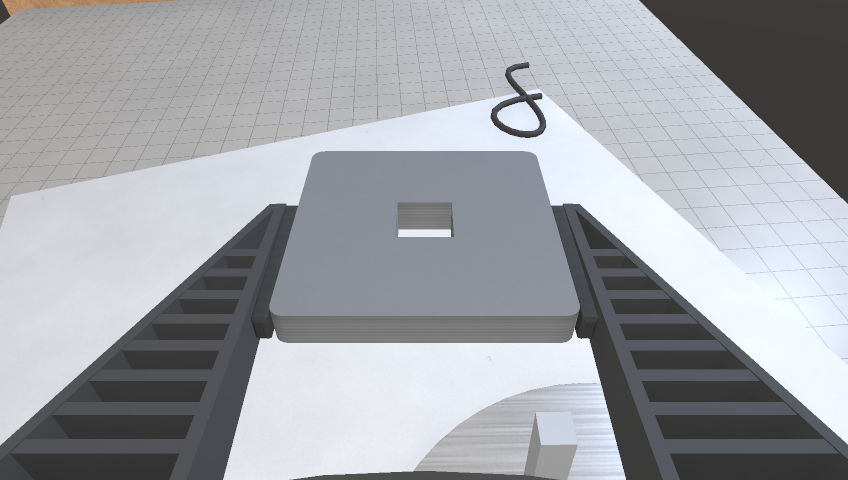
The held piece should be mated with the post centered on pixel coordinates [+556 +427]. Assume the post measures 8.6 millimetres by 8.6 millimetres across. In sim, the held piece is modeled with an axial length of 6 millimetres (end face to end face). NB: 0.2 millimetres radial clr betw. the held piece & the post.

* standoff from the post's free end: 59.9 mm
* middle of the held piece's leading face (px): (424, 246)
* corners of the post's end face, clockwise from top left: (535, 412), (570, 411), (577, 444), (541, 445)

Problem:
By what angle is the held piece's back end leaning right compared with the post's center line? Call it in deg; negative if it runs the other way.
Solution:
1

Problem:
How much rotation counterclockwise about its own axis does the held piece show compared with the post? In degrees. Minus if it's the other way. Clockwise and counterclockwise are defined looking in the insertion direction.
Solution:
0

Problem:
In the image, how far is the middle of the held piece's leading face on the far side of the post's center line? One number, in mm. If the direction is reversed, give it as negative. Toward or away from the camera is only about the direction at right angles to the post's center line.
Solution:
-6.0

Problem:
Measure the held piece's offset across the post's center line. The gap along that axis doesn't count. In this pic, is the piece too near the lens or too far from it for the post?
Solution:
Too near

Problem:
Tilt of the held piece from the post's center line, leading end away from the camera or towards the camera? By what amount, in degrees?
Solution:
towards, 2°

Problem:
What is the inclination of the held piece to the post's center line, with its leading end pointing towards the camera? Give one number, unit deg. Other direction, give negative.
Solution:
2
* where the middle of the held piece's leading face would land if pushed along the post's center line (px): (432, 432)
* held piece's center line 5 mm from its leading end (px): (424, 222)
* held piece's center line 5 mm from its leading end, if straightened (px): (423, 223)
